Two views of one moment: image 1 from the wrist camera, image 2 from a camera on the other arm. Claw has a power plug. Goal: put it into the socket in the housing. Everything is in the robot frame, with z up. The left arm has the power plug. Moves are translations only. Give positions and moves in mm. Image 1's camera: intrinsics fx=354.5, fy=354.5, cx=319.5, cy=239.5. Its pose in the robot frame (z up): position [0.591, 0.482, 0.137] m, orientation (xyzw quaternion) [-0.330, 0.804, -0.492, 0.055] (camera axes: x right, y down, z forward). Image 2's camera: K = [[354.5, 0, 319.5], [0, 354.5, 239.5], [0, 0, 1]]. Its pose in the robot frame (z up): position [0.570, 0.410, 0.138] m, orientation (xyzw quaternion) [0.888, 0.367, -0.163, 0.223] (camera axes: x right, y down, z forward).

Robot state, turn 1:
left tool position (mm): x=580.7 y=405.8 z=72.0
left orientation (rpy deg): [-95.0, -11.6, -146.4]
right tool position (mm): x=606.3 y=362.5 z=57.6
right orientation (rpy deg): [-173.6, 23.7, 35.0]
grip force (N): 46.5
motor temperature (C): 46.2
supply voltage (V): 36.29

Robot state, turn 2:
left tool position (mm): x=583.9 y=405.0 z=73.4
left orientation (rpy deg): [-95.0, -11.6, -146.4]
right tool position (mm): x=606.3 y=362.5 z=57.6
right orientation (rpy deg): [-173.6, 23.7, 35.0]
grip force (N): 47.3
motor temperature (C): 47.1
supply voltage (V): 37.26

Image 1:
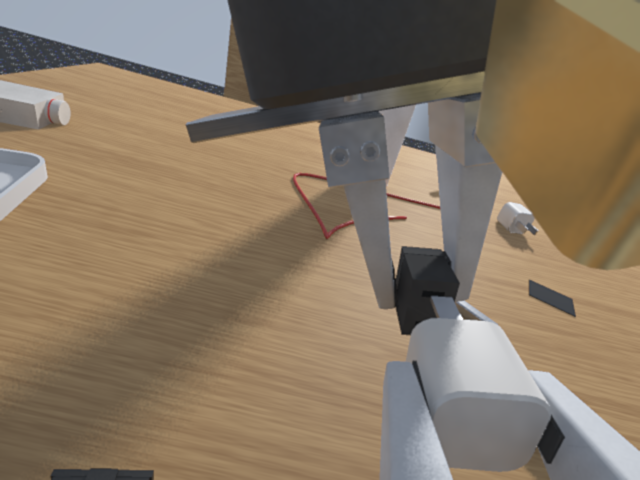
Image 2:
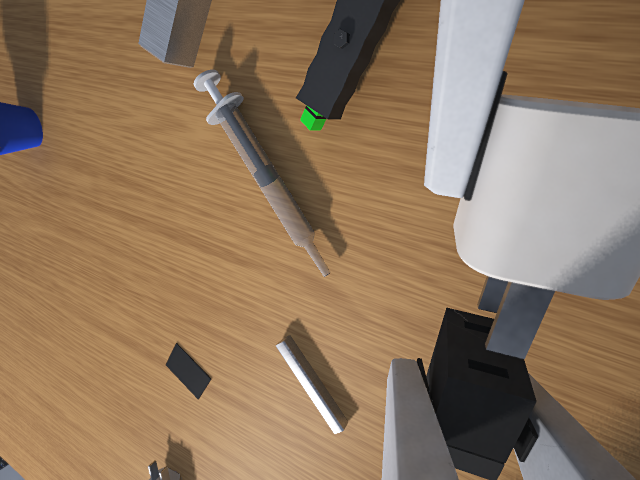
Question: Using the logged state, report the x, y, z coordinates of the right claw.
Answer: x=606.3 y=362.5 z=57.6

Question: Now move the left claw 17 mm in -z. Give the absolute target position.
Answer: x=583.9 y=405.0 z=56.4

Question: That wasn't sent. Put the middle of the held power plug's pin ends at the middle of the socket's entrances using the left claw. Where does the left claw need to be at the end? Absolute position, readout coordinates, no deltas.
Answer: x=587.1 y=398.6 z=69.1
